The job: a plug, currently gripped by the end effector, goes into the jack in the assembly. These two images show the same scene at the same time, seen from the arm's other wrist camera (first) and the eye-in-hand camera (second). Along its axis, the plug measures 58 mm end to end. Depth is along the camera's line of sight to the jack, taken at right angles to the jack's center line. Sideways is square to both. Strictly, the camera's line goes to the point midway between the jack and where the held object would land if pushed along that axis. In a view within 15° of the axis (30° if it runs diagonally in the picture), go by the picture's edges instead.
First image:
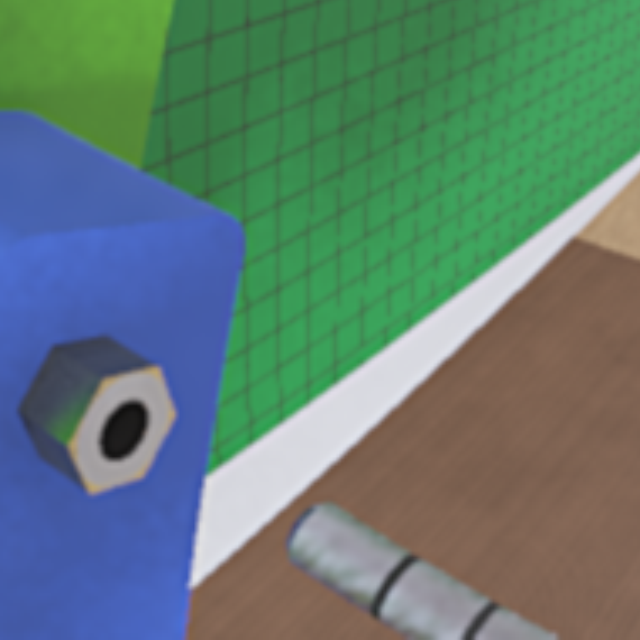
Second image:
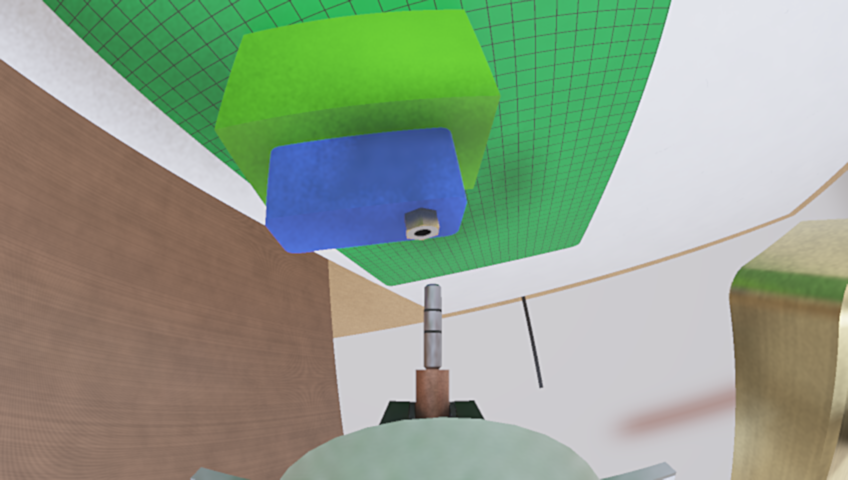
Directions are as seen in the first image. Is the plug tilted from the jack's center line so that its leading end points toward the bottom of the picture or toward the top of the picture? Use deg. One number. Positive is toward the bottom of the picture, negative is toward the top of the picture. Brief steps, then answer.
Leading end at (303, 527)
10 mm back along its center line: (403, 591)
If it were straight, that would be at (403, 580)
The difference has a component of 10.6 px toward the bottom of the picture
At about 11.87 px/mm, that's 10.6 / 11.87 = 0.9 mm
Its back end leans asin(0.9 / 10) = 5° that way, so its leading end points toward the top of the picture
Final answer: -5

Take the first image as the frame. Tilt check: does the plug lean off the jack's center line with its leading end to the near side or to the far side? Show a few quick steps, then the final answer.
If it were straight, the plug would be seen about 63° from end-on
It's seen about 70° from end-on
Its back end leans 70 - 63 = 7° to the far side, so its leading end points to the near side
Final answer: Near side
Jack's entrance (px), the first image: (124, 430)
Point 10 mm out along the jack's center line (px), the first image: (204, 480)
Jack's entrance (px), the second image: (422, 232)
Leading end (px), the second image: (432, 284)
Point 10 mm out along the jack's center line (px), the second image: (426, 257)
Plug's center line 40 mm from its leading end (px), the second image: (432, 397)
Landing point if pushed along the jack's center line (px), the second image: (424, 232)
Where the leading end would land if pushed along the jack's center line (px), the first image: (127, 422)

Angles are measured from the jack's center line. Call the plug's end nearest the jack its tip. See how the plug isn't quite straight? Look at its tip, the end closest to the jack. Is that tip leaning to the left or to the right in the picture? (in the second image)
Right

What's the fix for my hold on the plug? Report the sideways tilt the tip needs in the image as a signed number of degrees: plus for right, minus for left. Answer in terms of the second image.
-9°
